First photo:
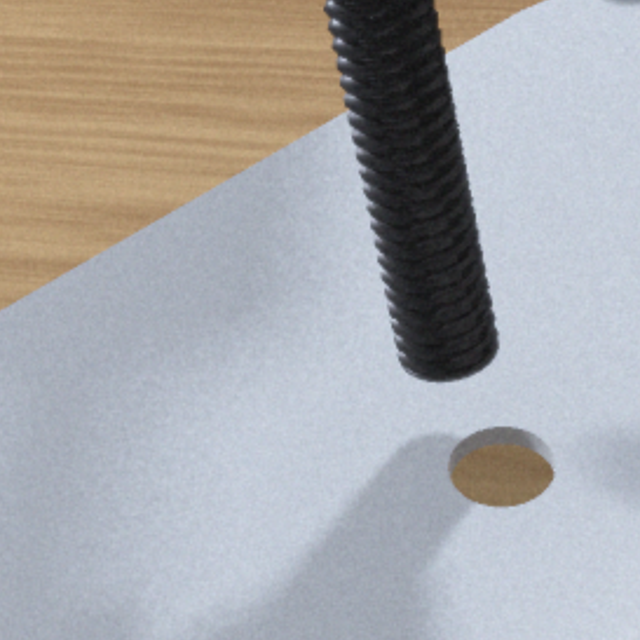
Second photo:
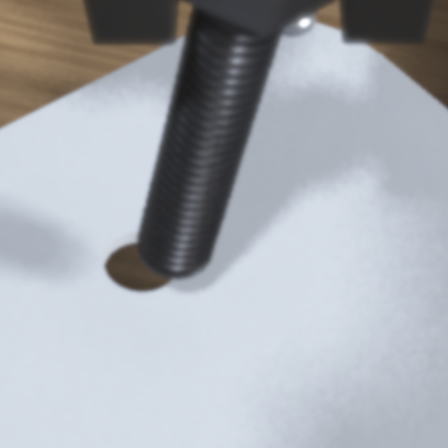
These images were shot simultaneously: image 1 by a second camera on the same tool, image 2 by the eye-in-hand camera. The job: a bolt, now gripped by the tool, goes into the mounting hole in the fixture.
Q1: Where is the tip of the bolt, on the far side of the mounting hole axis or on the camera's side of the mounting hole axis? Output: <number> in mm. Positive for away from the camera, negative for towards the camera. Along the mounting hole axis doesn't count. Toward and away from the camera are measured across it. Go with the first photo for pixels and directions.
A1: 4.1
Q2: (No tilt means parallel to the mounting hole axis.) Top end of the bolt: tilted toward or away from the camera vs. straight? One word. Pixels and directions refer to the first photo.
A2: away
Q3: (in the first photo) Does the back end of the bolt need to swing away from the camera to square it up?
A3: No
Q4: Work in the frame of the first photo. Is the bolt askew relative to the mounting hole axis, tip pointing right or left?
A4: Right
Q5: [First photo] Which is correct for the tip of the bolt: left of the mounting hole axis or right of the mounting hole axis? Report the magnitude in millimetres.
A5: Left, 3.3 mm
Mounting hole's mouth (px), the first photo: (501, 465)
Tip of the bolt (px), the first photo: (449, 353)
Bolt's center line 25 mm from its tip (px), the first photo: (391, 61)
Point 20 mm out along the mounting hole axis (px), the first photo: (488, 261)
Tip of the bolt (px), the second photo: (174, 247)
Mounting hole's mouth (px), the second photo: (141, 261)
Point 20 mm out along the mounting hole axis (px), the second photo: (148, 134)
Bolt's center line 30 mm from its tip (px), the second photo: (223, 71)
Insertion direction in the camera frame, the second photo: [-0.10, 0.72, 0.69]
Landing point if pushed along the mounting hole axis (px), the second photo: (170, 294)
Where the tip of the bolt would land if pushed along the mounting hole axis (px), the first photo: (455, 428)
